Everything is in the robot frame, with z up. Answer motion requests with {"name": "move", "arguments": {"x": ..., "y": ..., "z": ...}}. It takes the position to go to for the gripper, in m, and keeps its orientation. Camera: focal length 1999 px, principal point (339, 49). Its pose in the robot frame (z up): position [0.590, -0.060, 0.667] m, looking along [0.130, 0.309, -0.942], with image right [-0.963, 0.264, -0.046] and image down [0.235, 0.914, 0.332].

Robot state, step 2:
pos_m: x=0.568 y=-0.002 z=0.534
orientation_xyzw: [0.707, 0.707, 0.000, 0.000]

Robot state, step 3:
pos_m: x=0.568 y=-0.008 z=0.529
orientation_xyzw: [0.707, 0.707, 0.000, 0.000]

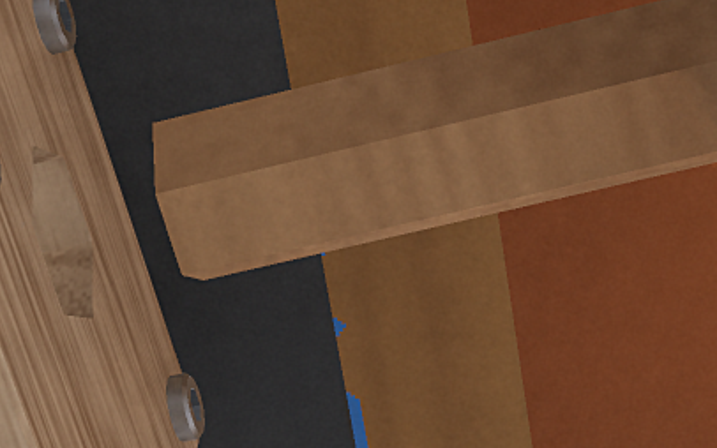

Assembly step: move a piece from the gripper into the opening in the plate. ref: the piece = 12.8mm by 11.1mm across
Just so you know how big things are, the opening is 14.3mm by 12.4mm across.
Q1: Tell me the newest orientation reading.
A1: [0.707, 0.707, 0.000, 0.000]

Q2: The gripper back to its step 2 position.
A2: {"name": "move", "arguments": {"x": 0.568, "y": -0.002, "z": 0.534}}

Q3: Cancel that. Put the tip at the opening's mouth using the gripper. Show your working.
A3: Now at x=0.568 y=-0.008 z=0.529
Move by x=0.009 y=0.000 z=0.000
x: 0.568 + 0.009 = 0.577
y: -0.008 + 0.000 = -0.008
z: 0.529 + 0.000 = 0.529
Final answer: {"name": "move", "arguments": {"x": 0.577, "y": -0.008, "z": 0.529}}
